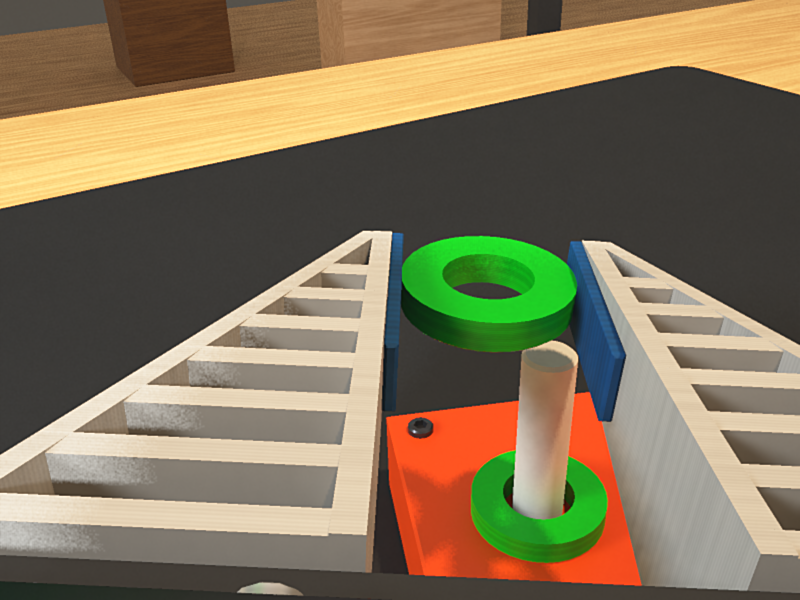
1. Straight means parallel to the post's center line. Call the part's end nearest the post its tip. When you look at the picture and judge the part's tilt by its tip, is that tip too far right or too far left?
The tip is too far left.
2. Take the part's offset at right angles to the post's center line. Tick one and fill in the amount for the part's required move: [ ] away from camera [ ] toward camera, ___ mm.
Away from camera, 10 mm
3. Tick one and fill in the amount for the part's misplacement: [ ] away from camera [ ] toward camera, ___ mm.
Toward camera, 10 mm
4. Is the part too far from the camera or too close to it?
Too close to the camera, by 10 mm.
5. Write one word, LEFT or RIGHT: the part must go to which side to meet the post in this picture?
RIGHT
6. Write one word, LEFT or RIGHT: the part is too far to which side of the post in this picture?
LEFT
